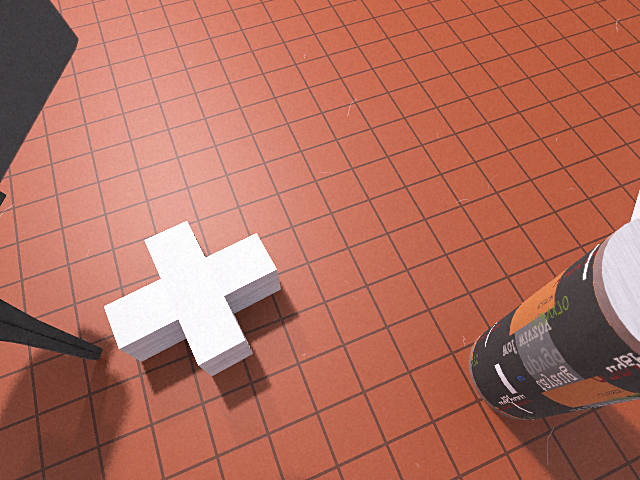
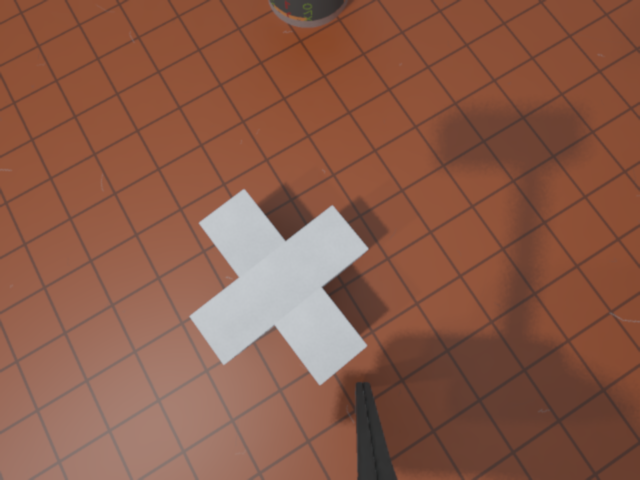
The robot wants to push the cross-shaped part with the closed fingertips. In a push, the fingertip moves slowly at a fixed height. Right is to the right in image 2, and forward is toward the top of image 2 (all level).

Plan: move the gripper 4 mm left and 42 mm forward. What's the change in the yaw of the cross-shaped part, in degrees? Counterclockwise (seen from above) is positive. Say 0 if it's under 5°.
19

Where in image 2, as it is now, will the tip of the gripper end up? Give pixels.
[353, 302]

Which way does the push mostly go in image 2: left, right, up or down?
up

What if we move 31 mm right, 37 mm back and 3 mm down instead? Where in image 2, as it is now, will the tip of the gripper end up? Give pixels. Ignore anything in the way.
[425, 463]

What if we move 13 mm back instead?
[362, 412]
